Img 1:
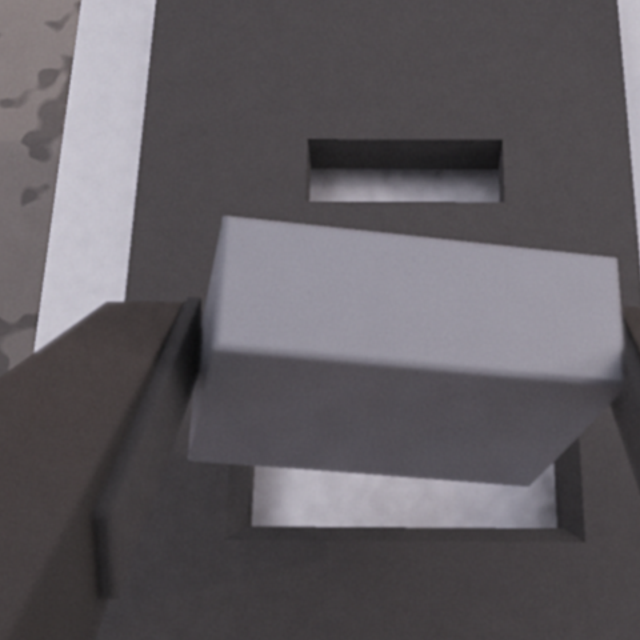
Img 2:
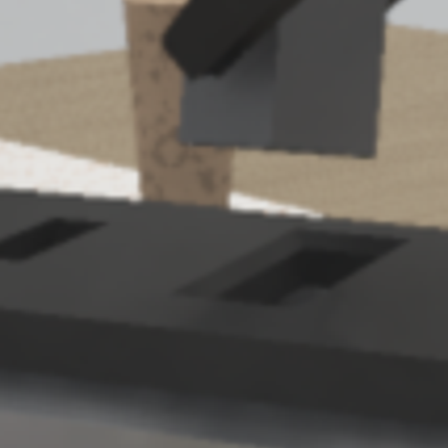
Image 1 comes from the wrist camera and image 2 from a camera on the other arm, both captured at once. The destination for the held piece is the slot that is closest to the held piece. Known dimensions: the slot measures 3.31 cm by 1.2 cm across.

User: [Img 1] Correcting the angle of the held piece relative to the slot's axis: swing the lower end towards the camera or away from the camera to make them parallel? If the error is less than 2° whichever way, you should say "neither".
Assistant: neither
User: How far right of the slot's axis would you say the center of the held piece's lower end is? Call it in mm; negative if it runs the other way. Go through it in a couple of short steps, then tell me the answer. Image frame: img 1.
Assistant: Lower end at [362, 418], slot at [404, 465]
Gap along the axis ≈ 14.5 mm
Pushed straight in, it lands at [365, 464]
Its miss has a component of 39.2 px left
Scale that way ≈ 9.49 px/mm
Offset = 39.2 / 9.49 = 4.1 mm
Answer: -4.1
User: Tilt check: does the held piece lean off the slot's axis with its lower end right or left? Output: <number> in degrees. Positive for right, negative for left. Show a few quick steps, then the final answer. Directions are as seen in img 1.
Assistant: Lower end at [362, 418]
20 mm back along its center line: [407, 334]
If it were straight, that would be at [357, 337]
The difference has a component of 49.8 px right
At about 12.11 px/mm, that's 49.8 / 12.11 = 4.1 mm
Its upper end leans asin(4.1 / 20) = 12° that way, so its lower end points left
Answer: -12
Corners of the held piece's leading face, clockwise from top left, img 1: [197, 348], [523, 377], [527, 488], [187, 461]
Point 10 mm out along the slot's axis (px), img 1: [405, 435]
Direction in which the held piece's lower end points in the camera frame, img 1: [-0.19, 0.46, 0.87]
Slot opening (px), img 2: [296, 265]
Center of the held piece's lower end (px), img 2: [282, 152]
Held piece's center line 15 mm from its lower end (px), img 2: [291, 24]
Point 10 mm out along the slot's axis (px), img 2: [296, 183]
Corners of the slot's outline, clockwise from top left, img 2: [191, 292], [304, 232], [391, 241], [287, 302]
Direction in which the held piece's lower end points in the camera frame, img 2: [-0.07, 0.99, 0.07]
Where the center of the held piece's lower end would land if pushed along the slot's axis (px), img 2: [281, 272]
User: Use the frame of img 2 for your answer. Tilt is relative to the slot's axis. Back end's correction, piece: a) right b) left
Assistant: b
